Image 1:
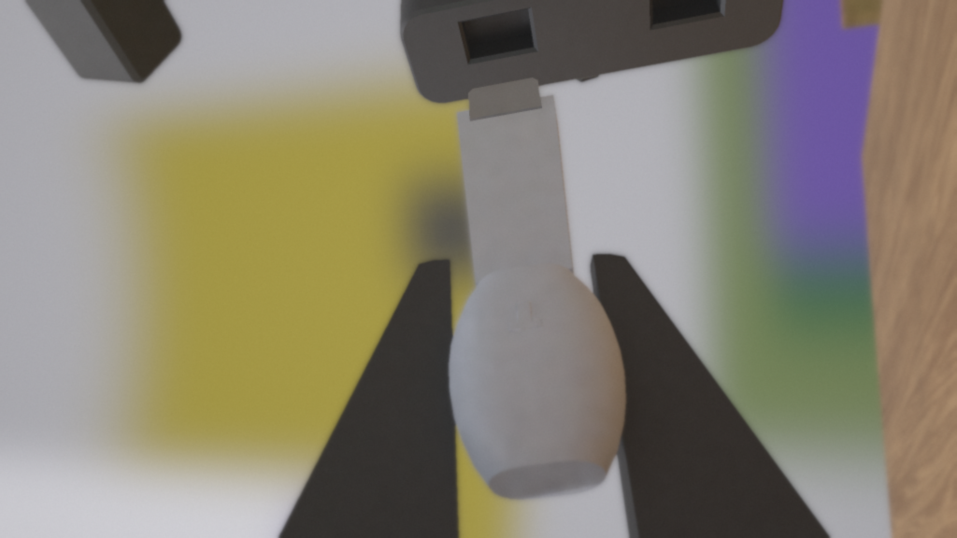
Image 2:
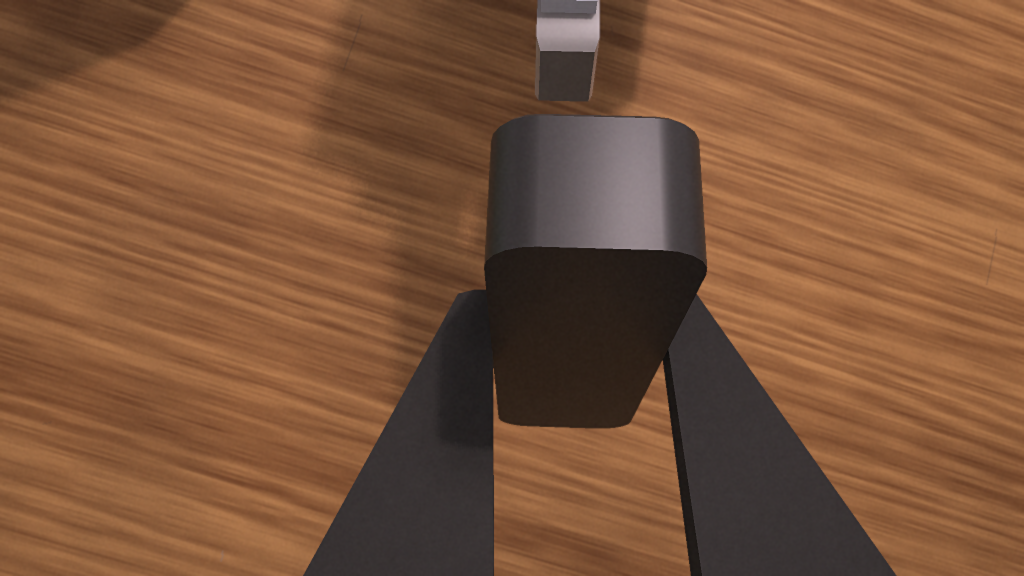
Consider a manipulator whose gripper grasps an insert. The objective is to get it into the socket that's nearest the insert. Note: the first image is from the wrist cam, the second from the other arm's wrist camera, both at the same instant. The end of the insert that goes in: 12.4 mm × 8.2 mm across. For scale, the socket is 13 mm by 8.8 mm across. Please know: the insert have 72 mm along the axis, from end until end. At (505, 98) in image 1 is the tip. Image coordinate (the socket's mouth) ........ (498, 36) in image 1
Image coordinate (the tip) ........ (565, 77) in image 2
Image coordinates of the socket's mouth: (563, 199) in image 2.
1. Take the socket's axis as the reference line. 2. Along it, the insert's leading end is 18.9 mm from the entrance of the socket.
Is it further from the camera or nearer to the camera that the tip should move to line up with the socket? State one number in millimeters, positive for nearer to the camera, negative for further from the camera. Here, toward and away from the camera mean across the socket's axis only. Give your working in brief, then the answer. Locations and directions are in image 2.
Image 2: tip at (565, 77), socket at (563, 199)
Image 1: tip at (505, 98), socket at (498, 36)
Let g be the gap along the axis, d the offset away from image 2's camera, and s the offset to the right in image 2
s ≈ 0.0 mm
In image 2 it looks 16.4 mm out along the axis: 0.87 g - 0.49 d = 16.4
In image 1 it looks 0.1 mm across the axis (right is positive): 1.0 d + 0.03 s = 0.1
Solving: g = 18.9 mm, d = 0.1 mm
Answer: 0.1
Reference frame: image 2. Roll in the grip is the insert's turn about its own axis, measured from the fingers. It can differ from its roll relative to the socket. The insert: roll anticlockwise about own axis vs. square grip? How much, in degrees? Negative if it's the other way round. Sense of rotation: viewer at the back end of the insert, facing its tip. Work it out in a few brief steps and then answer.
Across its tip, its midline runs from (539, 76) to (591, 77)
Square in the fingers, that would run from (539, 79) to (591, 74)
So it's rolled about 11° anticlockwise
Answer: 11
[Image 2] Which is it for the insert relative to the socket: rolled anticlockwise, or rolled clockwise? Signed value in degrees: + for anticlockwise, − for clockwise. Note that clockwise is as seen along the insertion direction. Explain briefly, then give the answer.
Across its tip, its midline runs from (539, 76) to (591, 77)
Matched to the socket, that would run from (539, 76) to (591, 77)
So it's rolled about 0°
Answer: 0
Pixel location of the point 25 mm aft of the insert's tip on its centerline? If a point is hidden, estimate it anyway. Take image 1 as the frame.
(516, 198)
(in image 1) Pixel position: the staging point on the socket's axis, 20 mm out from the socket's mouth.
(505, 102)
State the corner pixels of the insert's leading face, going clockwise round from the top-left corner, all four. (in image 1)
(472, 88), (532, 77), (537, 108), (480, 118)
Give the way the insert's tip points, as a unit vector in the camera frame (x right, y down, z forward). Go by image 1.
[-0.05, -0.78, 0.63]
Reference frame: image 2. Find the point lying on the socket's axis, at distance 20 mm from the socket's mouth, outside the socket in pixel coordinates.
(565, 70)
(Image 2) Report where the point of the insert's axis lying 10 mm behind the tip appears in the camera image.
(566, 18)
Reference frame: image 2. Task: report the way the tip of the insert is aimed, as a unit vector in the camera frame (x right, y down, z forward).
[-0.04, 0.92, -0.39]
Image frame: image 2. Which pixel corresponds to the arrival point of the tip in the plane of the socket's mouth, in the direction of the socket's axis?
(563, 199)
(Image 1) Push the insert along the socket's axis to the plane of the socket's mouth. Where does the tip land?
(499, 37)
